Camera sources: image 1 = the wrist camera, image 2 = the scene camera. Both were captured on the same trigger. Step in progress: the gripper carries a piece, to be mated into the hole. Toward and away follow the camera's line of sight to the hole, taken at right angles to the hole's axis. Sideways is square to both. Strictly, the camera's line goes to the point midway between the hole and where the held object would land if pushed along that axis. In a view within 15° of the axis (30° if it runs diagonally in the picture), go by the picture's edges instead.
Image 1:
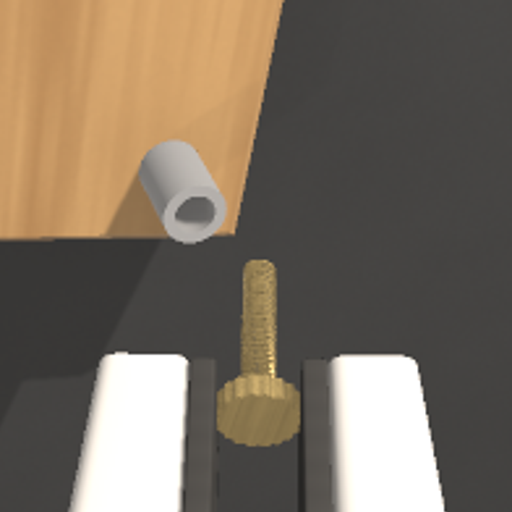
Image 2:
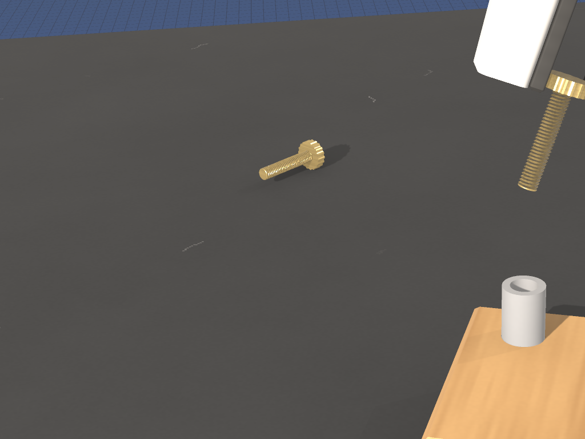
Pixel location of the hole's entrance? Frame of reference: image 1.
(195, 214)
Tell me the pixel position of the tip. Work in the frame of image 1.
(259, 270)
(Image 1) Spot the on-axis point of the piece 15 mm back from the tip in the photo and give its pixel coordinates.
(258, 401)
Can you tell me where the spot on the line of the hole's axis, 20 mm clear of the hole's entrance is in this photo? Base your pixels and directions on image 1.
(259, 331)
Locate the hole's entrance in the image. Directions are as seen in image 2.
(524, 285)
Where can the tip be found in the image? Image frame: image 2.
(526, 187)
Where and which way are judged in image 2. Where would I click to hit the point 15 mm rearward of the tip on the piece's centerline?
(563, 91)
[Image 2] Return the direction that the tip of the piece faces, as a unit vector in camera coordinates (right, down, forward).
[-0.30, 0.91, 0.28]
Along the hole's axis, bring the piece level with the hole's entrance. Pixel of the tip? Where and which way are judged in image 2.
(524, 305)
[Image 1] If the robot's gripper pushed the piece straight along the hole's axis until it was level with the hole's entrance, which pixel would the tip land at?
(194, 159)
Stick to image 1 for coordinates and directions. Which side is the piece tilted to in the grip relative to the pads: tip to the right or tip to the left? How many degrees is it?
0°
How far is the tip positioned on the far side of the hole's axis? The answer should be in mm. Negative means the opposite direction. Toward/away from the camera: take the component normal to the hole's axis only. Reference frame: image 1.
-6.0
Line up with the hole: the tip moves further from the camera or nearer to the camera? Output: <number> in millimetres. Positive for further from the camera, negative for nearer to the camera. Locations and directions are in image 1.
6.0
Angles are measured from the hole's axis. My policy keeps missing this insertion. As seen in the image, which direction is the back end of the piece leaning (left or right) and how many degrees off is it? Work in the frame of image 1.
Left, 22 degrees
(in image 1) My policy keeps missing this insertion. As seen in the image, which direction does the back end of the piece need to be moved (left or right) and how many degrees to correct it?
Right, 22 degrees
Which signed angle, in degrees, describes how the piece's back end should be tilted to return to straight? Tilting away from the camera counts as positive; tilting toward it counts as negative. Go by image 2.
-11°
